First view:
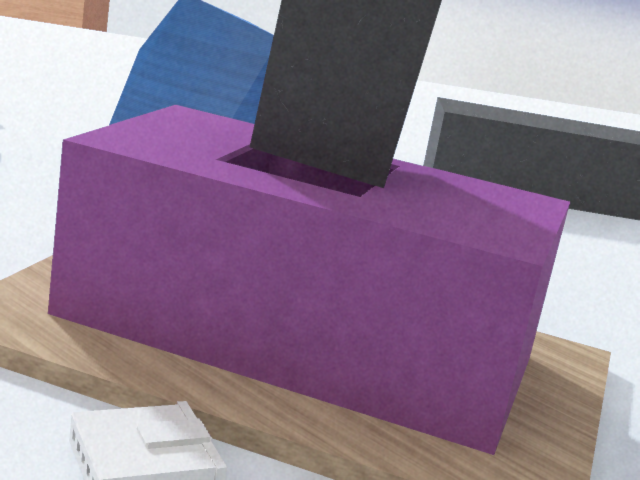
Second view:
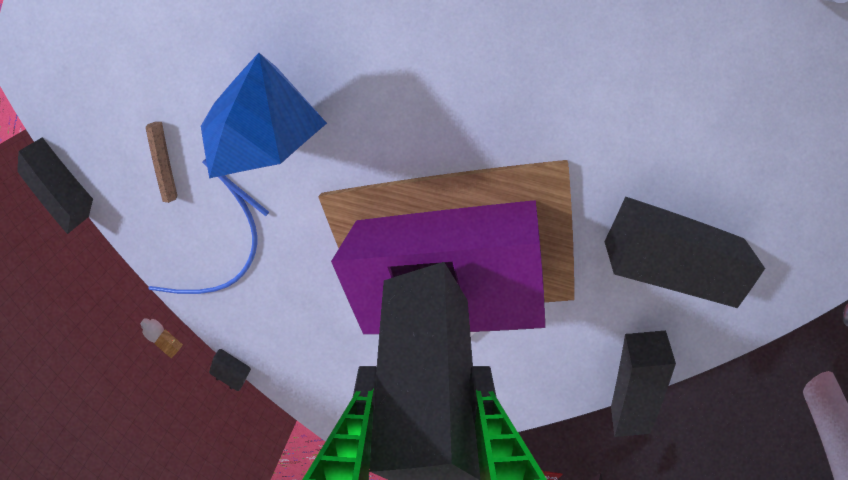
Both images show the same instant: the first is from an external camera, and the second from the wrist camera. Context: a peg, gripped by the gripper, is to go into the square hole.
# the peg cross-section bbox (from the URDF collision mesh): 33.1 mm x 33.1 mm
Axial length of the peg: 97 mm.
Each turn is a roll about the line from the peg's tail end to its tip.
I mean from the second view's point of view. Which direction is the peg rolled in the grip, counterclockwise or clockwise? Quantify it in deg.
Counterclockwise, 25°
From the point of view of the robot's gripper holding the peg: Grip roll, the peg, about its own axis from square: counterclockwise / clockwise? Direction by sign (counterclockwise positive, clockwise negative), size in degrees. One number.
25
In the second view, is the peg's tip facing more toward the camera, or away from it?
Away
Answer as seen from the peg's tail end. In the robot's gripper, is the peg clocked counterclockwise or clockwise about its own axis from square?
Counterclockwise
